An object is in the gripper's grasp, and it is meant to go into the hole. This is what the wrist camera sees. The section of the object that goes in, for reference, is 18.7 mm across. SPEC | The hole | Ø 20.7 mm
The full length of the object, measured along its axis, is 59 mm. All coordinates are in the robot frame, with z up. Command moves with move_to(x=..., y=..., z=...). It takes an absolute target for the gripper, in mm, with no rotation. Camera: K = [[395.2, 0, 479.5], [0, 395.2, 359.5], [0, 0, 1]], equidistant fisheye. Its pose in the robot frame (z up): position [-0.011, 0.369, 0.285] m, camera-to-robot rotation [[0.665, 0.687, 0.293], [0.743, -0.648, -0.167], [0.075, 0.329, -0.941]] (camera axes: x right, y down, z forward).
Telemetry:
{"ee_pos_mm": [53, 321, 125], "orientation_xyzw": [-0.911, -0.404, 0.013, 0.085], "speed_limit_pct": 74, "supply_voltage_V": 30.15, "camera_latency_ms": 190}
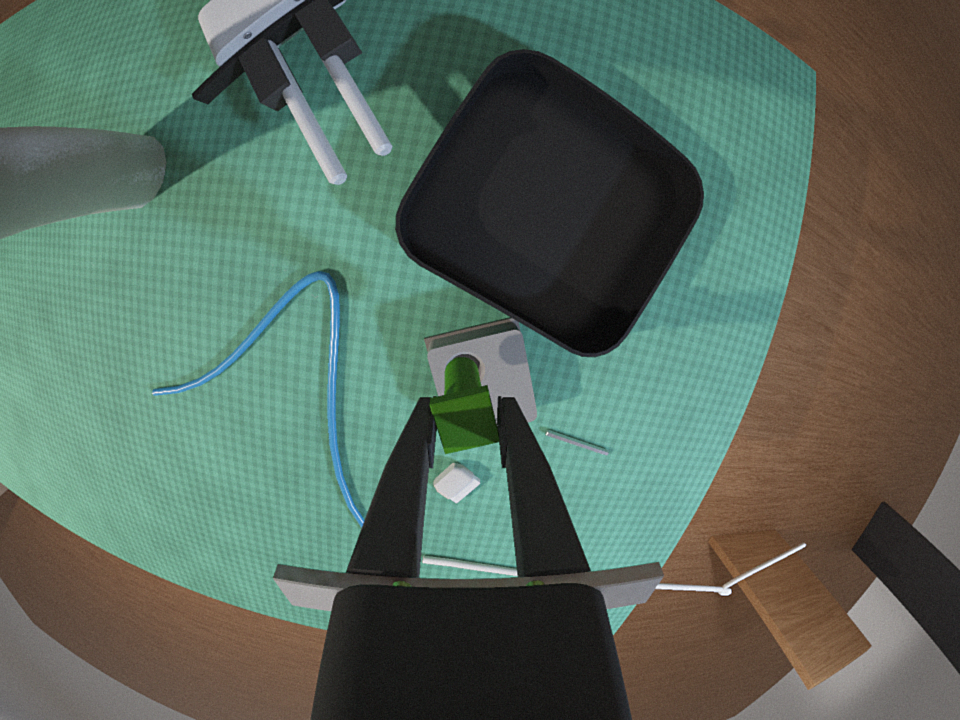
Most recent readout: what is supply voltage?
30.15 V

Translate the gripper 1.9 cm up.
move_to(x=53, y=321, z=144)
